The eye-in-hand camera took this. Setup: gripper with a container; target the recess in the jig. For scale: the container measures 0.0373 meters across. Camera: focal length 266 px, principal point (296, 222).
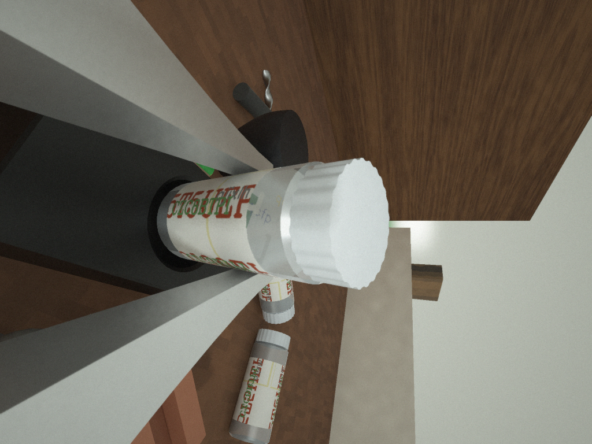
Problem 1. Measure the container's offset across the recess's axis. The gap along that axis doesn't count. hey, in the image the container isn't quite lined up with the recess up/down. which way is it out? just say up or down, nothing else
up
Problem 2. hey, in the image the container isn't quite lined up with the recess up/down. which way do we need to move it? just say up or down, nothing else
down
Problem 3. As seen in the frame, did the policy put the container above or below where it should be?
Above
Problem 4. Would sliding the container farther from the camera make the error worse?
No
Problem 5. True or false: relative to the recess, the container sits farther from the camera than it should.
False
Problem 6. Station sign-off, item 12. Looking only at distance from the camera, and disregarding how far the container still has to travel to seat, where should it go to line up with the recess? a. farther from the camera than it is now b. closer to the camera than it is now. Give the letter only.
a
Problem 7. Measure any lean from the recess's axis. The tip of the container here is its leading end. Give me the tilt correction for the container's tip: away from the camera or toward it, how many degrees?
Toward the camera, 19°
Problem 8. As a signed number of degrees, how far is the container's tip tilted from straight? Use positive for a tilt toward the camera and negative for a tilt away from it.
-19°
